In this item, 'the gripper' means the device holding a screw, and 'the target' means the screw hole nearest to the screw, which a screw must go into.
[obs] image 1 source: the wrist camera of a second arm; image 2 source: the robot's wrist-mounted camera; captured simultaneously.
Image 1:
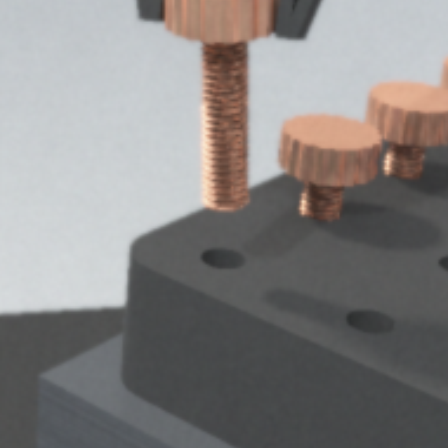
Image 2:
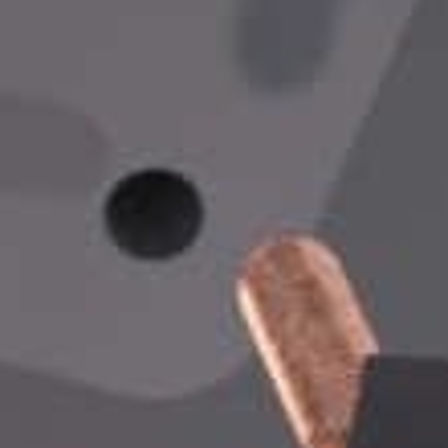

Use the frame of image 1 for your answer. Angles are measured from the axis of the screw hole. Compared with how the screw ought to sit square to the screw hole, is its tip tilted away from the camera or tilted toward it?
Away from the camera
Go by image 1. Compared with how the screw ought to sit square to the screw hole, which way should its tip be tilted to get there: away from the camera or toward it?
Toward it
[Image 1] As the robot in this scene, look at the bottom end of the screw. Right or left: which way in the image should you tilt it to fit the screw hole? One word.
left
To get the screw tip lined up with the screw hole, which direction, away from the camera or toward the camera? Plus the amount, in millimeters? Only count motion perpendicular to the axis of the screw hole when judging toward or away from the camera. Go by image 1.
8.4 mm away
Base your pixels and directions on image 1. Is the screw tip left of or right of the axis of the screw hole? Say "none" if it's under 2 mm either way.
none
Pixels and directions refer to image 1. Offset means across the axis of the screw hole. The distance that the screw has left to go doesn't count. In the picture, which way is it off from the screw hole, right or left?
left
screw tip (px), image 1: (225, 202)
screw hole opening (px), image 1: (223, 258)
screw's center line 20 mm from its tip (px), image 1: (225, 91)
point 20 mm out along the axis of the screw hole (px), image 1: (234, 155)
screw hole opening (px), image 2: (154, 215)
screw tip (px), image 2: (287, 278)
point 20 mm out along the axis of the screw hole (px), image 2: (190, 331)
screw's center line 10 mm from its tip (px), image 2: (319, 350)
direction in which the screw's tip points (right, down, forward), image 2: [-0.32, -0.63, 0.71]
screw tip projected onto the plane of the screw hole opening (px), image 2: (254, 197)
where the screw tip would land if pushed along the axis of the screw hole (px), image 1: (217, 279)
